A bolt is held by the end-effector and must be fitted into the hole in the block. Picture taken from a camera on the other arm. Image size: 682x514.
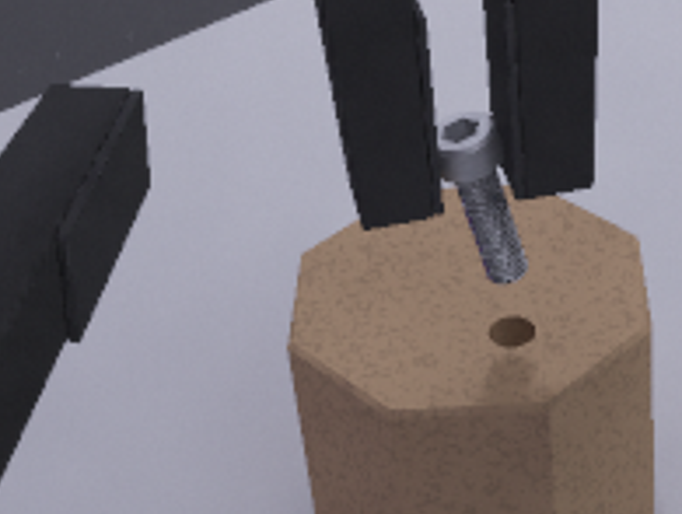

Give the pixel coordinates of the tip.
(508, 270)

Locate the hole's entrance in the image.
(512, 331)

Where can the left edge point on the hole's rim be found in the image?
(488, 333)

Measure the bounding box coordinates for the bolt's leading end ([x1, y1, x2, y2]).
[487, 256, 528, 285]

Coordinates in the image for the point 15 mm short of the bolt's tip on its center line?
(479, 186)

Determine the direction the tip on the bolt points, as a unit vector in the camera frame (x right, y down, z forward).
[0.26, 0.80, 0.54]

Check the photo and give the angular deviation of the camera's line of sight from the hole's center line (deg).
49

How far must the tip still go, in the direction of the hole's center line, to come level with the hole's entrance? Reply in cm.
1.08 cm

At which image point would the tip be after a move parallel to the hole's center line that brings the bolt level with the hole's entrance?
(512, 331)

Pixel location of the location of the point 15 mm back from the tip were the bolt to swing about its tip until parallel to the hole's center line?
(502, 180)

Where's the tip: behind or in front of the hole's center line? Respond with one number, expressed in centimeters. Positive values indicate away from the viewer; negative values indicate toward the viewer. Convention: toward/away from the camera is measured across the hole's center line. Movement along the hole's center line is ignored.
0.00

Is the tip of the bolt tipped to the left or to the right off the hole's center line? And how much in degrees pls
12 deg right

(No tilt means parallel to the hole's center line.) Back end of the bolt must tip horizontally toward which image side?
Right

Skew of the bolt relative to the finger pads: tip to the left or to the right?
right

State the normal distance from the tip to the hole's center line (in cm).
0.00
